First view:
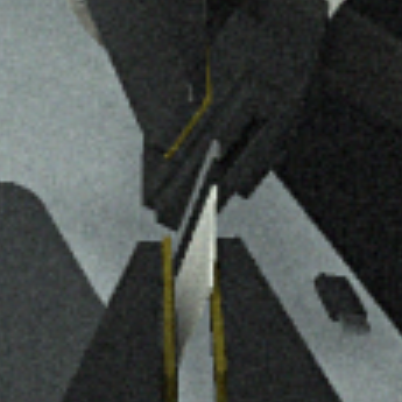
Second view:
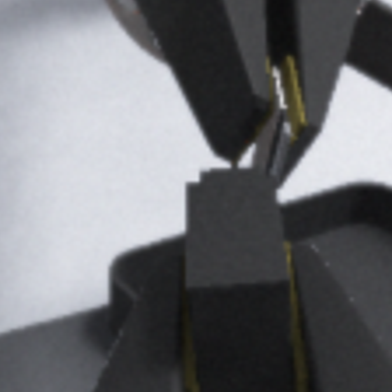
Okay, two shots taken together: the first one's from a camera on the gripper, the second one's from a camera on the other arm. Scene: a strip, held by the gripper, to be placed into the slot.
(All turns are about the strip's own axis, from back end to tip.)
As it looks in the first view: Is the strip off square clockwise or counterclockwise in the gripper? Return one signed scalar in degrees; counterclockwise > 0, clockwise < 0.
-18.6
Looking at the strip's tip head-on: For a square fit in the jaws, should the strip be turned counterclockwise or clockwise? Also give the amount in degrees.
clockwise, 18.6°
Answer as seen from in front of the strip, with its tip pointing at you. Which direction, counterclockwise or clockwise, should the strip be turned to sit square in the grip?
clockwise
